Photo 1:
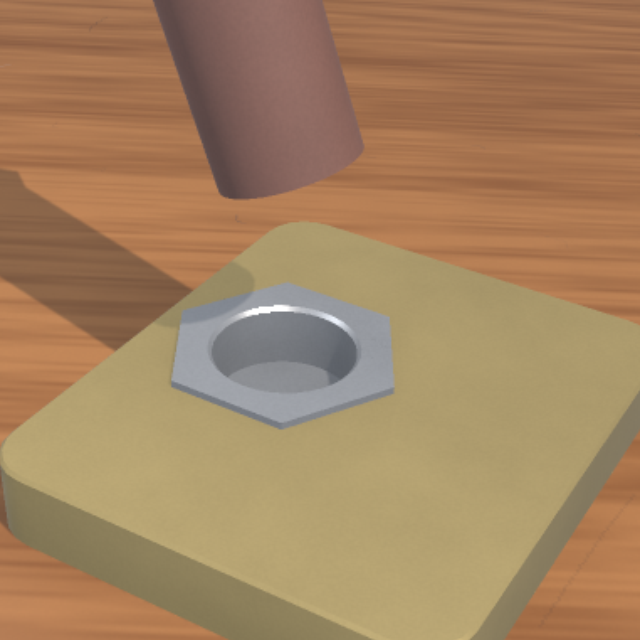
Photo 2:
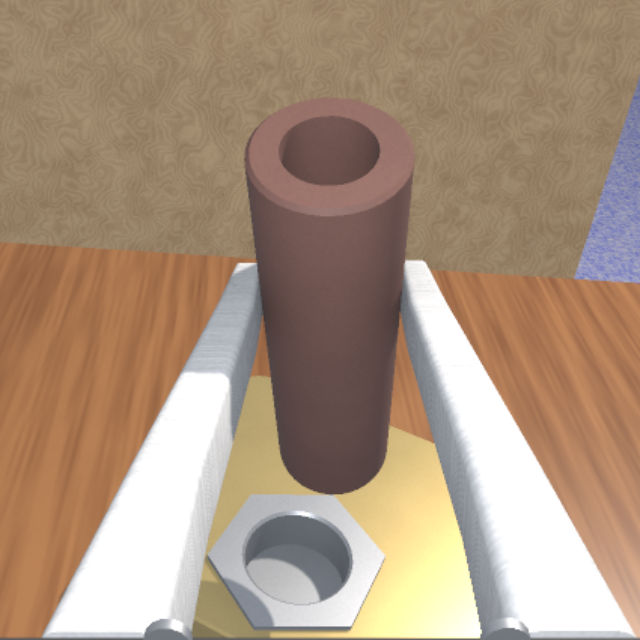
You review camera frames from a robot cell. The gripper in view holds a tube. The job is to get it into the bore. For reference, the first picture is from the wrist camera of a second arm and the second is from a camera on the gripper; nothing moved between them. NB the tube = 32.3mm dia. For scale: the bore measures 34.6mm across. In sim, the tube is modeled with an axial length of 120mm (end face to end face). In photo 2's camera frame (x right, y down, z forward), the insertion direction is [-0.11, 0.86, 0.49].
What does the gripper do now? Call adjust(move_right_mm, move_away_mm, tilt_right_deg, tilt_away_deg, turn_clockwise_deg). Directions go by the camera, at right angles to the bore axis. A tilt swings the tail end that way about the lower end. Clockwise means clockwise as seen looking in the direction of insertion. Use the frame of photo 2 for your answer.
adjust(-5.2, -1.7, 5, 20, 0)
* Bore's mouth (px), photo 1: (284, 347)
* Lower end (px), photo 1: (290, 167)
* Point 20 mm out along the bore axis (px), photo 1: (286, 274)
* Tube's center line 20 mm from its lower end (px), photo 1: (262, 76)
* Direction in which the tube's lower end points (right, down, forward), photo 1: [0.28, 0.85, 0.44]
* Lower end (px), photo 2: (333, 442)
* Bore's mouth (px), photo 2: (297, 555)
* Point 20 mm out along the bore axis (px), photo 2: (304, 512)
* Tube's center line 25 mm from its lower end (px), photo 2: (332, 401)
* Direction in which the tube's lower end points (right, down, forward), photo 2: [0.03, 0.66, 0.75]
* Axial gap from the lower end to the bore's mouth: 49.8 mm
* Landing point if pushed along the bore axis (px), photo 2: (314, 553)
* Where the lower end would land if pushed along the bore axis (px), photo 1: (286, 360)
